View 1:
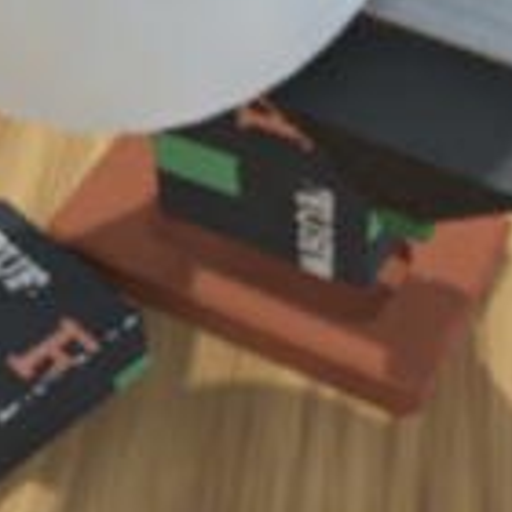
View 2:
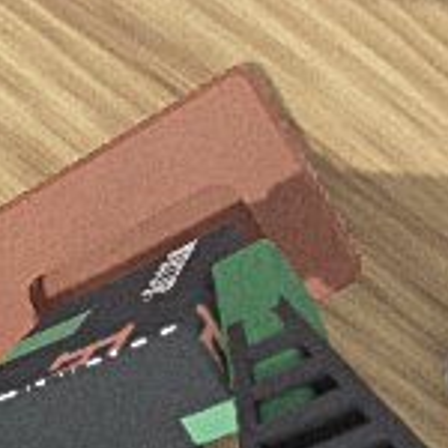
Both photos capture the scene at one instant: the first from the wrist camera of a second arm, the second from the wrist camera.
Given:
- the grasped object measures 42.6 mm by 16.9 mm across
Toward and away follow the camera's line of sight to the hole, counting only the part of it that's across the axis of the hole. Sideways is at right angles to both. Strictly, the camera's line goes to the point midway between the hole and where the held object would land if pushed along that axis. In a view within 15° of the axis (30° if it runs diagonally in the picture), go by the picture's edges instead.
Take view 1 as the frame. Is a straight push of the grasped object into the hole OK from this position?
Not yet. Swing the grasped object's tail end 3° right, pivoting on its leading end. Move the grasped object 3.3 mm away from the camera. Then push it straight in.
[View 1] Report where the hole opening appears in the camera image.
[277, 238]
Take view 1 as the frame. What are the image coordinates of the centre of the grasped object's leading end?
[281, 222]
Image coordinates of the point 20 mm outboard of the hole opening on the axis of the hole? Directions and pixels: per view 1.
[281, 165]
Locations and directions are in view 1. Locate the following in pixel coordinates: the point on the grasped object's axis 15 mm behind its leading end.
[279, 163]
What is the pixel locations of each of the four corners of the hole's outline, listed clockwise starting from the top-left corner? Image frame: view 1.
[194, 153], [422, 244], [370, 332], [133, 231]
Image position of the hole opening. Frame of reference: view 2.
[148, 284]
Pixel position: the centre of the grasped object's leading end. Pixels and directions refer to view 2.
[155, 309]
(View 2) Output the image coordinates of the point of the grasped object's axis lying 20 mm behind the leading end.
[124, 362]
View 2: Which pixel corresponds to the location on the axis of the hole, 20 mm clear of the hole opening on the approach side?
[124, 327]
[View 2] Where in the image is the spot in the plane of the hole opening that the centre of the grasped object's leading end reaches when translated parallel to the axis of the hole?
[163, 292]
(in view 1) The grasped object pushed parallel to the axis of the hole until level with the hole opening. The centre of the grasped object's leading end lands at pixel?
[279, 252]
